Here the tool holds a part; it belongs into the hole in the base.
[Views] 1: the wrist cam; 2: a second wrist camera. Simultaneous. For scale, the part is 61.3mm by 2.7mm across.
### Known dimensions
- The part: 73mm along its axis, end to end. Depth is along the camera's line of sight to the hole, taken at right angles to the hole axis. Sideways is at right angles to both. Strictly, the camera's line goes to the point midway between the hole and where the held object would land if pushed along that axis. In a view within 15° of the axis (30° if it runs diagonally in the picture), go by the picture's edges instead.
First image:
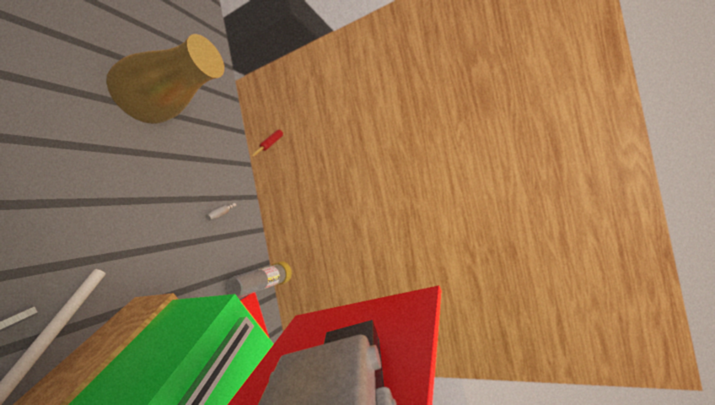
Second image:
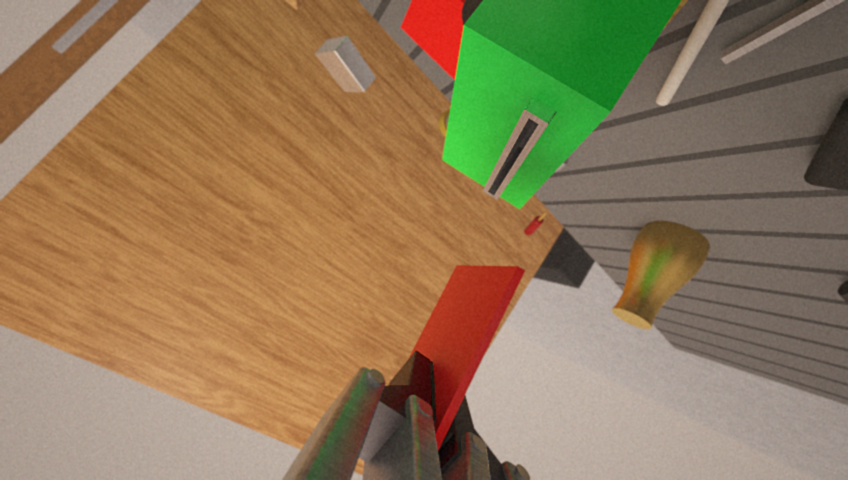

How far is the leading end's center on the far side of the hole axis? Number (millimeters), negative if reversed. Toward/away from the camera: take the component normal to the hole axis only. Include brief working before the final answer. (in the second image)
The second image: leading end at [483, 266], hole at [507, 165]
The first image: leading end at [258, 367], hole at [211, 380]
Let g be the gap along the axis, d the offset away from the second image's camera, and s the offset to the right in the second image
s ≈ 13.6 mm
In the second image it looks 34.4 mm out along the axis: 0.88 g + 0.48 d - 0.03 s = 34.4
In the first image it looks -5.5 mm across the axis (down is positive): -0.9 d - 0.43 s = -5.5
Solving: g = 39.8 mm, d = -0.4 mm
Final answer: -0.4
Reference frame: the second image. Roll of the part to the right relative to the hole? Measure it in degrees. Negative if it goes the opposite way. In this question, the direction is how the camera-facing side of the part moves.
+13
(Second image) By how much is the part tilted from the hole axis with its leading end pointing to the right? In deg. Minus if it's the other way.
-6
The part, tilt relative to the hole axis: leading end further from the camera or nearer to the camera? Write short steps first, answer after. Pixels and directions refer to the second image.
If it were straight, the part would be seen about 77° from end-on
It's seen about 81° from end-on
Its tail end leans 81 - 77 = 4° further from the camera, so its leading end points nearer to the camera
Final answer: Nearer
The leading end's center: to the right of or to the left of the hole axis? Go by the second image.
Right
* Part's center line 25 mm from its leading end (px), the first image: [308, 361]
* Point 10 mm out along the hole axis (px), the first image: [226, 381]
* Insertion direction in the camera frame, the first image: [-0.90, 0.18, 0.41]
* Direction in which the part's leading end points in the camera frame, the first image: [-0.86, 0.31, 0.40]
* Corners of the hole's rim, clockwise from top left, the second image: [528, 118], [538, 124], [494, 195], [487, 191]
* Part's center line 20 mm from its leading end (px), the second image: [458, 315]
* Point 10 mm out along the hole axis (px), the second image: [494, 185]
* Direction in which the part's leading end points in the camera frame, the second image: [0.47, -0.88, 0.13]
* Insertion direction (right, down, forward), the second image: [0.56, -0.81, 0.18]
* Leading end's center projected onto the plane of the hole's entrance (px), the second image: [537, 183]
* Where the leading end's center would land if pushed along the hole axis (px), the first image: [193, 364]
